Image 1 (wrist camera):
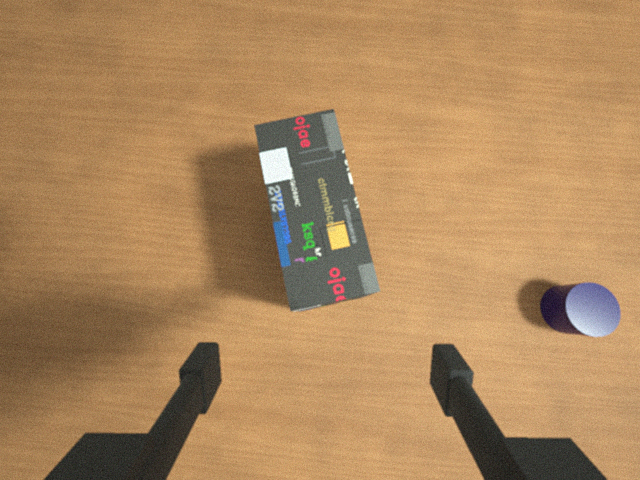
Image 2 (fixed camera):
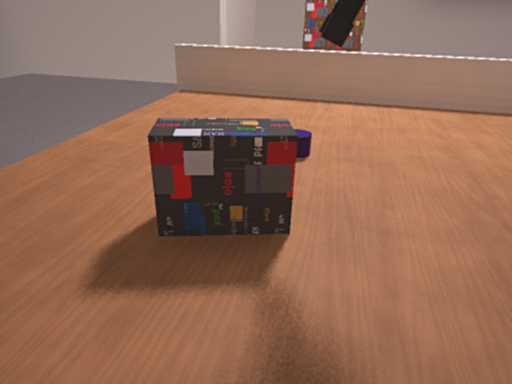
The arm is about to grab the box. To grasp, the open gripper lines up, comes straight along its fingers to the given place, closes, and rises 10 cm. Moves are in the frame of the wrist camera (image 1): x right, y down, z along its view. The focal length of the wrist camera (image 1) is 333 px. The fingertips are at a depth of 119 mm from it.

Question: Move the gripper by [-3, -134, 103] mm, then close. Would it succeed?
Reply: No

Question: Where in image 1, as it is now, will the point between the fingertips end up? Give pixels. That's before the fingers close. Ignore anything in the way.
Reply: [317, 105]

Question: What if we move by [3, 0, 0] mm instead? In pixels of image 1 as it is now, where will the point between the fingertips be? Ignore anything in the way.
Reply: [332, 363]

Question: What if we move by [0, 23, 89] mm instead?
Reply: [322, 347]

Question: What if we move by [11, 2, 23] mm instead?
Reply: [349, 348]

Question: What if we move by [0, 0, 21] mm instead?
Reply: [324, 345]

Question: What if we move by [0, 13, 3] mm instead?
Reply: [324, 394]

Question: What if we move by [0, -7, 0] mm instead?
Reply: [325, 344]

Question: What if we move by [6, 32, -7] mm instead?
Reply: [343, 465]

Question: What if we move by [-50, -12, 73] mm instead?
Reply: [237, 296]
